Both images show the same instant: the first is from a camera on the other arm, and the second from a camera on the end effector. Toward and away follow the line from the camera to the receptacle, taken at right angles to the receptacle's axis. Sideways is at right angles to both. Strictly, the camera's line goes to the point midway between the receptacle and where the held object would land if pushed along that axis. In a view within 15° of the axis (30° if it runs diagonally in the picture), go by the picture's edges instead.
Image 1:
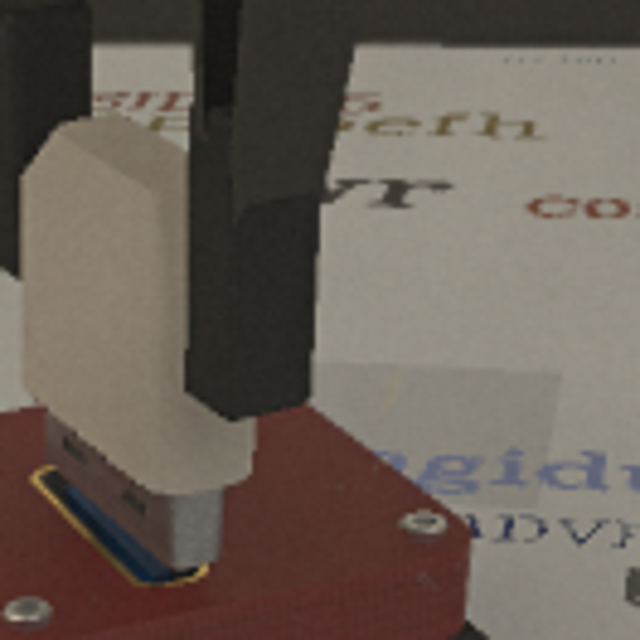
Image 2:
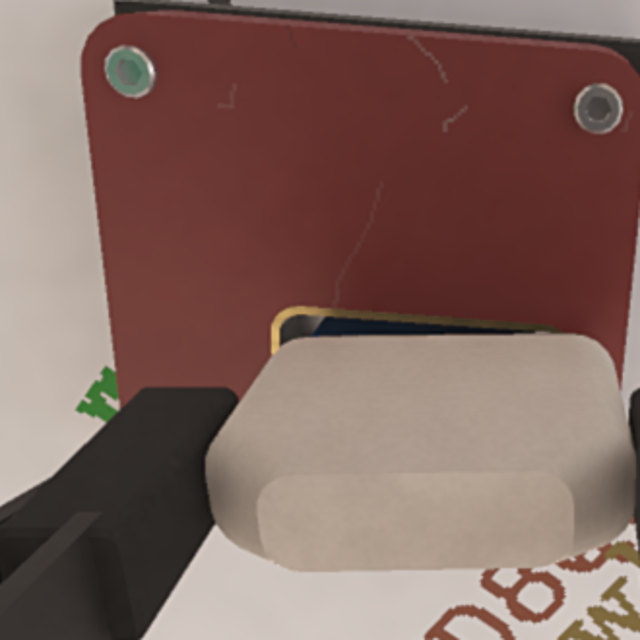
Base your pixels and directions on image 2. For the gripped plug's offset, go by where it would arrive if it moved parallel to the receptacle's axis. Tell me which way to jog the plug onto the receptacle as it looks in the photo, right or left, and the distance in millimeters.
Left, 3 millimeters
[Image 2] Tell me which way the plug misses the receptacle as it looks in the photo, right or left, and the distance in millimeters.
Right, 3 millimeters
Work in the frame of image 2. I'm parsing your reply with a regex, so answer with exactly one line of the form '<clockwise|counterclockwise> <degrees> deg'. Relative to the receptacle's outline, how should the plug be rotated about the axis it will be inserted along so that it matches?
clockwise 4 deg
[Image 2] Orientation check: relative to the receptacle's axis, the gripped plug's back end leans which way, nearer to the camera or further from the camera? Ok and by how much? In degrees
1 degree nearer
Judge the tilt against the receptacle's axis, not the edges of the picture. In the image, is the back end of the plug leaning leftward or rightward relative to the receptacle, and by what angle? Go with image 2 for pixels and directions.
Rightward, 2°
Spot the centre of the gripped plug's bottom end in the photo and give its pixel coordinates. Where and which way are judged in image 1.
(130, 506)
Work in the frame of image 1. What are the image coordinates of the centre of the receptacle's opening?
(116, 521)
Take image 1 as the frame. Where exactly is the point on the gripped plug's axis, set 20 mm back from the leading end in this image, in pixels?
(134, 327)
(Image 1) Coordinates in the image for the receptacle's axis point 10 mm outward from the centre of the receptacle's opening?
(115, 435)
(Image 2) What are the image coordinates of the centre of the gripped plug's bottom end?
(449, 362)
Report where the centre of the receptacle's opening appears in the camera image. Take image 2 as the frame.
(422, 353)
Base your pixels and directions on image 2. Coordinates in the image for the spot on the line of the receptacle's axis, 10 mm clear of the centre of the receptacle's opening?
(410, 385)
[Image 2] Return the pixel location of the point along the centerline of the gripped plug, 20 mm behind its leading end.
(434, 433)
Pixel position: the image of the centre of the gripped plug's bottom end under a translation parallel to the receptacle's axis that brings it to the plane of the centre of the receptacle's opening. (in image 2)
(451, 353)
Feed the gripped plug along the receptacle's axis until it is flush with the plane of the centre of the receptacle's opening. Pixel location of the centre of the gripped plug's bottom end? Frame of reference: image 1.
(130, 533)
